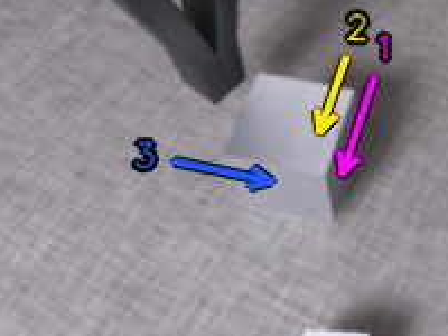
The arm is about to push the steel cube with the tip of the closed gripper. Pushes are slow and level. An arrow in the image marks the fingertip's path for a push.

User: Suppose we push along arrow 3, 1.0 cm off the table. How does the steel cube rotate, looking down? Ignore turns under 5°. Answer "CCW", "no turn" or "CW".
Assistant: CCW

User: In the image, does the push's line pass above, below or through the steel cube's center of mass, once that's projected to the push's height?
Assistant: Below it

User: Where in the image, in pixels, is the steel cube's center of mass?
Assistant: (297, 149)

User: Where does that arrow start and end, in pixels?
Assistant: From (175, 161) to (270, 181)
